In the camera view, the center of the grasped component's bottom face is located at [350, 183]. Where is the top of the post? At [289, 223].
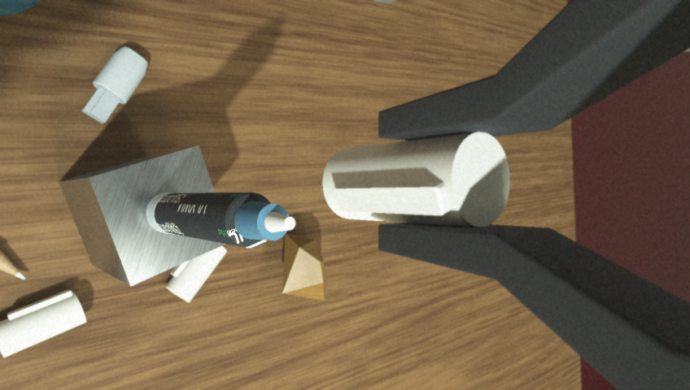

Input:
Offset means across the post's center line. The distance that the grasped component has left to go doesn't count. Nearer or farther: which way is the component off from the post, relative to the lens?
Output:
Farther
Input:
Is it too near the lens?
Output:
No
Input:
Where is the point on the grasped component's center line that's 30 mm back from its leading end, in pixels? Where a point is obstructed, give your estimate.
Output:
[455, 180]
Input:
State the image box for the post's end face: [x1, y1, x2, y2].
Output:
[284, 217, 295, 229]
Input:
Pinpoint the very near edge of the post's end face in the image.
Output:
[284, 223]
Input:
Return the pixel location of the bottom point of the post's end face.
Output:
[289, 229]
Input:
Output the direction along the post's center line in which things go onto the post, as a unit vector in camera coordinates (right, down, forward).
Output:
[-0.62, 0.00, 0.79]
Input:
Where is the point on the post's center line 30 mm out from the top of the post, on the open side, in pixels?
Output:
[363, 229]
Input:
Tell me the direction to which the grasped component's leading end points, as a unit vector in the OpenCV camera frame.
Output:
[-0.62, 0.00, 0.79]
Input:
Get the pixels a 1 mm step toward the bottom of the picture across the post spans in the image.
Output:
3.8
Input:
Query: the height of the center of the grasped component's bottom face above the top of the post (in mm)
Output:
23.3 mm
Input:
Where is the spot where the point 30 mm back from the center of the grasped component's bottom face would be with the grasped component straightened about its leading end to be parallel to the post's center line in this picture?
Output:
[455, 180]
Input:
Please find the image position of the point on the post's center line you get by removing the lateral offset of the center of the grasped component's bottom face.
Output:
[344, 228]
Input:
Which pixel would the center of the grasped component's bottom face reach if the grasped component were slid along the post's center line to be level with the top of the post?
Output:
[295, 185]
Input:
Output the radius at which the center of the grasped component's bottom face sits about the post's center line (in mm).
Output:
10.3 mm
